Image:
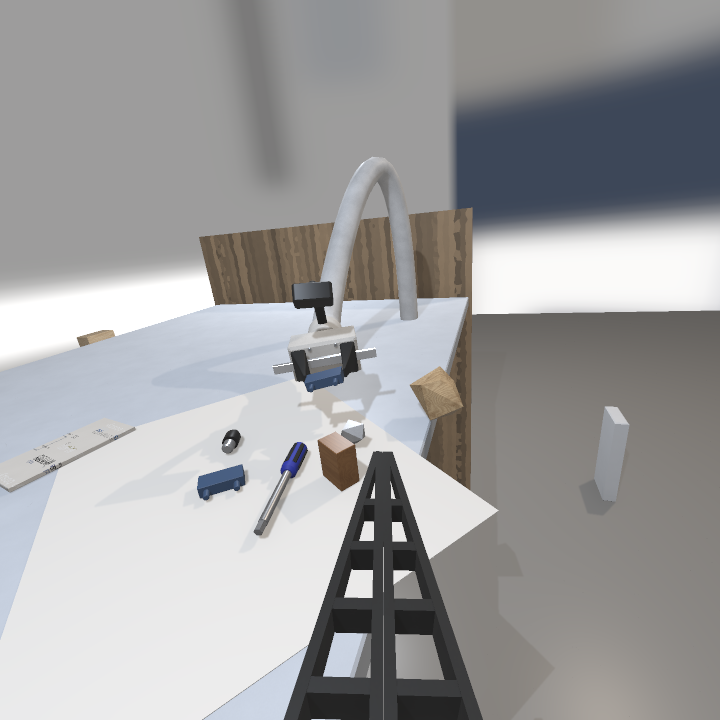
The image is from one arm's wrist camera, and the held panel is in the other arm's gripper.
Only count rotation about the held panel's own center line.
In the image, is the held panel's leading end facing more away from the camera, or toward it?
Toward
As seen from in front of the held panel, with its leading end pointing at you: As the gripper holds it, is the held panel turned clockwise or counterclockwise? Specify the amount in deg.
Counterclockwise, 7 degrees
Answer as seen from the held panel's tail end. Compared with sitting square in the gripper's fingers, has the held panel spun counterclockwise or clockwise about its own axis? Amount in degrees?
Clockwise, 7 degrees
